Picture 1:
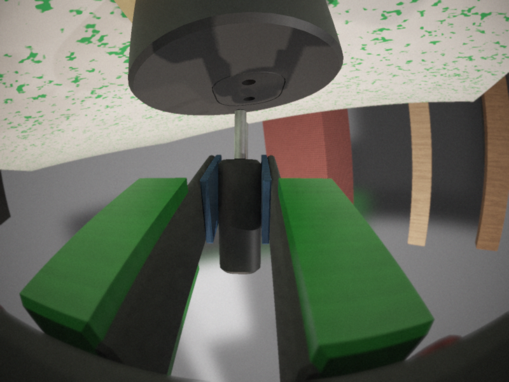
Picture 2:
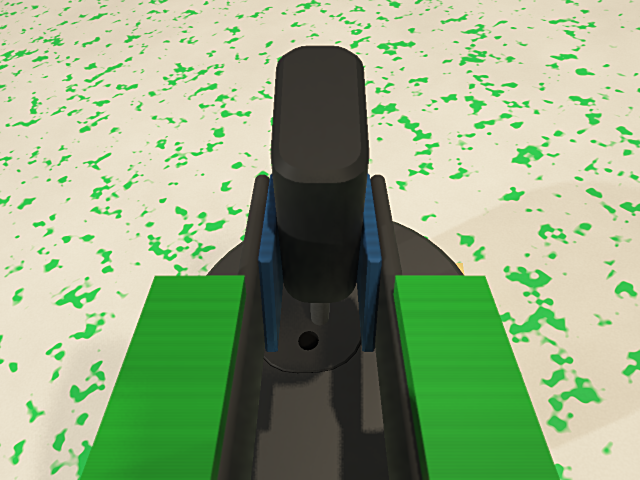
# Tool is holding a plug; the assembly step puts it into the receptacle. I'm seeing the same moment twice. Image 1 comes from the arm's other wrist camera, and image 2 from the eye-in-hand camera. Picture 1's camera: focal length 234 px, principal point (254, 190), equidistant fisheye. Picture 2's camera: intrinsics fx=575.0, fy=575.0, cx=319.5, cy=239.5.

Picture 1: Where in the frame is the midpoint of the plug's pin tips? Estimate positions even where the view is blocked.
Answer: (242, 116)
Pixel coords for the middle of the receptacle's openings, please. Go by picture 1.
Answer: (249, 91)
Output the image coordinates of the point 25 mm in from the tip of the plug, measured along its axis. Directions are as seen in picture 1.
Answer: (241, 177)
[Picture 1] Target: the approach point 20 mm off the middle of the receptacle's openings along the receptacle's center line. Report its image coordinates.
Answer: (255, 137)
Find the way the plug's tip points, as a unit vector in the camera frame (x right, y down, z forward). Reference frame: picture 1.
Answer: [0.01, -1.00, -0.05]
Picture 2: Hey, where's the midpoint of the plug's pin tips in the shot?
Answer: (319, 284)
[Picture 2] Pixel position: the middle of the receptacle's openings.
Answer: (309, 307)
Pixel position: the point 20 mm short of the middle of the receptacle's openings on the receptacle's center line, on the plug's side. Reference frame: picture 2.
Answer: (297, 268)
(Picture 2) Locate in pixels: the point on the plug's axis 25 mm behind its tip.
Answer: (319, 225)
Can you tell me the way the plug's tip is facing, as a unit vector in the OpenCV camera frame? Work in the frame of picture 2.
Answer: [0.00, 0.56, 0.83]
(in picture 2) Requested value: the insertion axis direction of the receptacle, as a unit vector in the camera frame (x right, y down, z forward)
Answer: [0.13, 0.56, 0.82]
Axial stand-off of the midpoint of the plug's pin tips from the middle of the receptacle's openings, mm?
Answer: 10.6 mm
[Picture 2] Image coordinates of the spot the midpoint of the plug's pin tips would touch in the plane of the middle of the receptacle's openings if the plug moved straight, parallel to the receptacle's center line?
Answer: (325, 303)
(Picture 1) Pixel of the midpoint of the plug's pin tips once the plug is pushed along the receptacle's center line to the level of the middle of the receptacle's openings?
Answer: (239, 93)
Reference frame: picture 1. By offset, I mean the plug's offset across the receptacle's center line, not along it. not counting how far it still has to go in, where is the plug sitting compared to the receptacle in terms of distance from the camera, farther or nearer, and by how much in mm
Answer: farther, 0.9 mm
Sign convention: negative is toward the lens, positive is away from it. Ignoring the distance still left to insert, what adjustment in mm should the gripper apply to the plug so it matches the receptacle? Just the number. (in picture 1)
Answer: -0.9
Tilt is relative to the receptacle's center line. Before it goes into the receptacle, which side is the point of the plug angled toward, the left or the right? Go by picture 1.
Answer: It's angled toward the right.
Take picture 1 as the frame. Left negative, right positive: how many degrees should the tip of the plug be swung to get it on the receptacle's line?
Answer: -7°
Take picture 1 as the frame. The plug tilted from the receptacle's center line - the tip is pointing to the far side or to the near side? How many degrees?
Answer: 0 degrees
